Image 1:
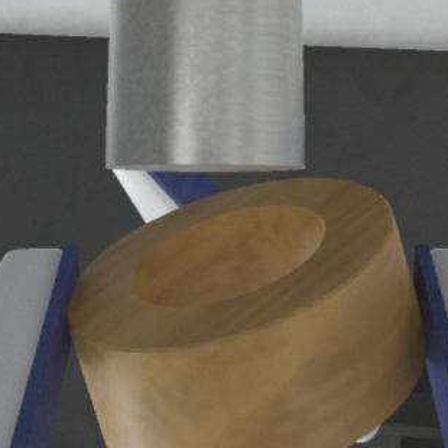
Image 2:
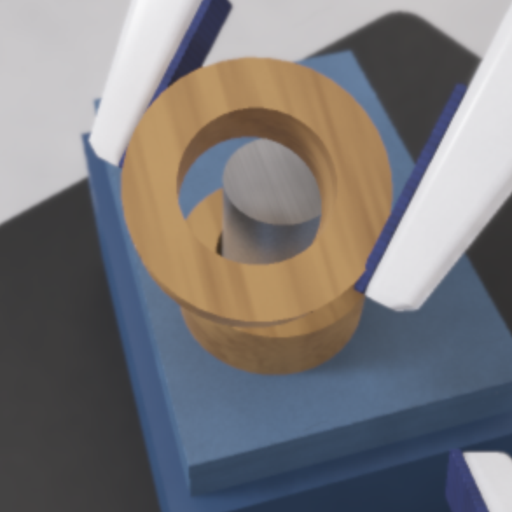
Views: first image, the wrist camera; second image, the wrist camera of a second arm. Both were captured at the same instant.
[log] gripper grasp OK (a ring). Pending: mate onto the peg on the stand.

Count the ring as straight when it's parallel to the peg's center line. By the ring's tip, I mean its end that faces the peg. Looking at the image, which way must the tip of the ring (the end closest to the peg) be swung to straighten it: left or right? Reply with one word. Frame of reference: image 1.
right

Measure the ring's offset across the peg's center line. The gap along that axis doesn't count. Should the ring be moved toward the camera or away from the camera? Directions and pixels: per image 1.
toward the camera

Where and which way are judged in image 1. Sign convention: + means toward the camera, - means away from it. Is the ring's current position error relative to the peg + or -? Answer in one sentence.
The error is -.

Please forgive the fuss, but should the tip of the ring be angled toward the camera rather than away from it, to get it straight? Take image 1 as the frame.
No

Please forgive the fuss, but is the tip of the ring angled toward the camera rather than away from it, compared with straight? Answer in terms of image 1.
Yes

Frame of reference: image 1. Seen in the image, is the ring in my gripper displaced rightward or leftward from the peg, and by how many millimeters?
Rightward, 2.7 mm

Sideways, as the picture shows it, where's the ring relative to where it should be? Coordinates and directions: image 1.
Too far right

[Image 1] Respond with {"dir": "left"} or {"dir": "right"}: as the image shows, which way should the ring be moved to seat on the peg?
{"dir": "left"}
